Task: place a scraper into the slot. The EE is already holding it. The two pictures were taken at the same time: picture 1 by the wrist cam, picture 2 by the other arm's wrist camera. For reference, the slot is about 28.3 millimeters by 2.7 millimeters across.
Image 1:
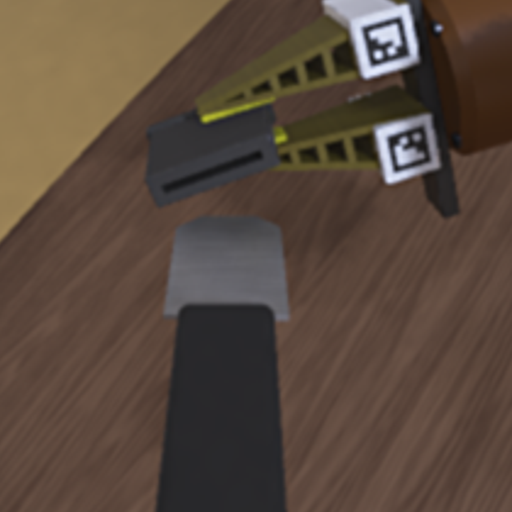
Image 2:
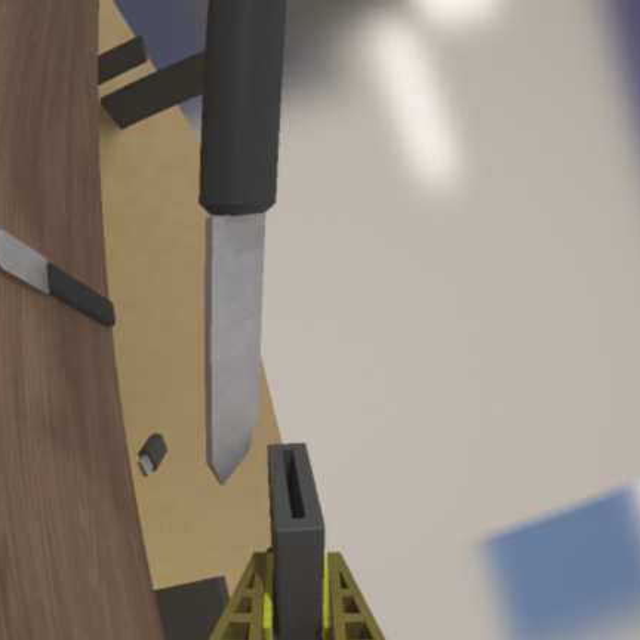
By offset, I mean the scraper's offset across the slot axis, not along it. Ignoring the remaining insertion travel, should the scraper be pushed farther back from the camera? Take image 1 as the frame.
No.
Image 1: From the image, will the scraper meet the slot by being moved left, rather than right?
Yes
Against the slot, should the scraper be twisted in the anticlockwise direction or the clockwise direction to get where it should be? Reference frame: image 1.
anticlockwise
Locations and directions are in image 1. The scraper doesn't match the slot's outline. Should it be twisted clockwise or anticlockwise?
anticlockwise
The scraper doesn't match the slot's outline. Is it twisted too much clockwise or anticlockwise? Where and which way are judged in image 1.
clockwise
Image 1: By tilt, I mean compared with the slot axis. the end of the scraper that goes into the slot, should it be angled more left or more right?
left
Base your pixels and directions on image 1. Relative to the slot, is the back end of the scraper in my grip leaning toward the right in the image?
No
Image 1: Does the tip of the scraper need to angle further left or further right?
Further left
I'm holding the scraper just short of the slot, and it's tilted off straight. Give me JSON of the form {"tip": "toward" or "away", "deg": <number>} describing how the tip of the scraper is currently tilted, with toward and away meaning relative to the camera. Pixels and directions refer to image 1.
{"tip": "away", "deg": 3}
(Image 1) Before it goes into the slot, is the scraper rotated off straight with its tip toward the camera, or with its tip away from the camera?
It's rotated with its tip away from the camera.
